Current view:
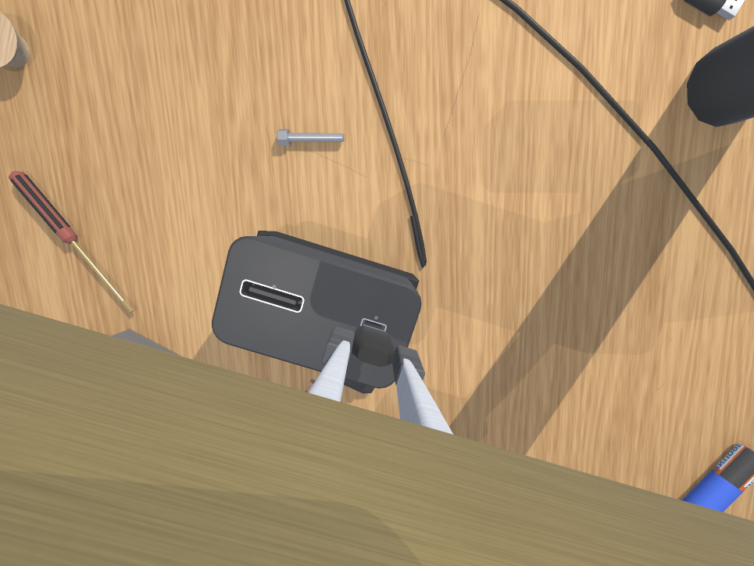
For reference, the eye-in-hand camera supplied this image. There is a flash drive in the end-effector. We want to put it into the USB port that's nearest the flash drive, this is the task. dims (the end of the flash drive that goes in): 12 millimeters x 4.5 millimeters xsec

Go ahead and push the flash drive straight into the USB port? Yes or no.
Yes. It's lined up and straight, so guide it straight in.
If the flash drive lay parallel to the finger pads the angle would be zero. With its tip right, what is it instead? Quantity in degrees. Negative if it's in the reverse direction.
0
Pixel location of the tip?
[373, 331]
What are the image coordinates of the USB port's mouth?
[373, 326]
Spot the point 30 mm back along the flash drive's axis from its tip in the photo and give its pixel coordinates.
[373, 350]
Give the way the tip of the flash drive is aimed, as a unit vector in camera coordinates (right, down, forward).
[0.00, -0.18, 0.98]
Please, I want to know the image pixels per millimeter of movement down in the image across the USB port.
1.8
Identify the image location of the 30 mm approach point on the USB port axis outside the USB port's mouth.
[372, 343]
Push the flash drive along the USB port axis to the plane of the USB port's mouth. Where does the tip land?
[373, 327]
